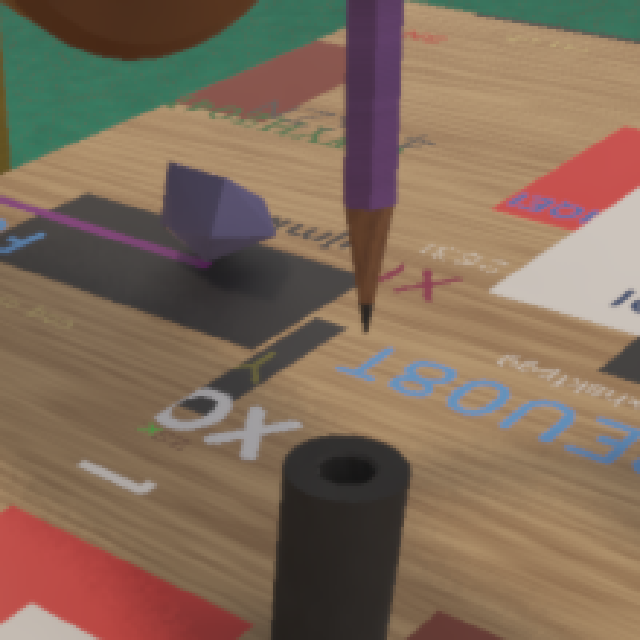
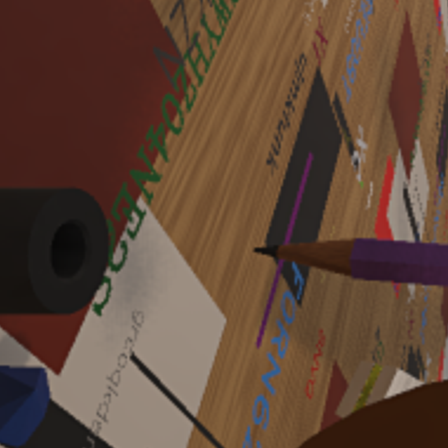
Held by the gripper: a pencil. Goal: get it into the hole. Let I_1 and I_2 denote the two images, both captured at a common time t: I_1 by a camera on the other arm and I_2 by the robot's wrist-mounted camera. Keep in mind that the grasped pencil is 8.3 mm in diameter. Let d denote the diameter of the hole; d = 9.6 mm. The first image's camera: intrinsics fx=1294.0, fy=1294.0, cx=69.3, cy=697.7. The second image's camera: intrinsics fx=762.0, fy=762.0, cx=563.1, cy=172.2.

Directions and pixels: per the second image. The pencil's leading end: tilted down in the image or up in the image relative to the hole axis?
Up

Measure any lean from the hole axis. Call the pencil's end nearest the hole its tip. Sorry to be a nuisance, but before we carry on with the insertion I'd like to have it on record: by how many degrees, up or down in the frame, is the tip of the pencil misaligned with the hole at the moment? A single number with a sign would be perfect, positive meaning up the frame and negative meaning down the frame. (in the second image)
+4°

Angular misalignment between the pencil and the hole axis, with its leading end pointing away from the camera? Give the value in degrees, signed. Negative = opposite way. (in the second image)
5

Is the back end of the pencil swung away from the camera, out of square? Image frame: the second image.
No

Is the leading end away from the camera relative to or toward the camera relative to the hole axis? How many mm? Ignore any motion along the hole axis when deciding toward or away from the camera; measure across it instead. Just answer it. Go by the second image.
7.5 mm away

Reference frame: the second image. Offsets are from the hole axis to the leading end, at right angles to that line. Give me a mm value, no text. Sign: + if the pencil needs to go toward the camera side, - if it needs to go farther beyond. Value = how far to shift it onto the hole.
7.5

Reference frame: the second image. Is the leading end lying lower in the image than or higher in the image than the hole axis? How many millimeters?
0.1 mm higher
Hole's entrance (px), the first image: (346, 467)
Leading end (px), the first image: (365, 332)
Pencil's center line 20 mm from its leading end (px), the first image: (369, 197)
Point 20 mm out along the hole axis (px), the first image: (358, 360)
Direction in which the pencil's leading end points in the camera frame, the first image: [0.11, 0.80, 0.59]
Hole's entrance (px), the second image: (72, 250)
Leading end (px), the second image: (254, 249)
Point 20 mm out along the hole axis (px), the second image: (188, 250)
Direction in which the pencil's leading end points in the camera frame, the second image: [-0.99, -0.07, 0.09]
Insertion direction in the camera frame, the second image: [-1.00, 0.00, 0.00]
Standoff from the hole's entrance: 28.4 mm
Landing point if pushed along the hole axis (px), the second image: (98, 249)
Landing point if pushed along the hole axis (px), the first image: (347, 491)
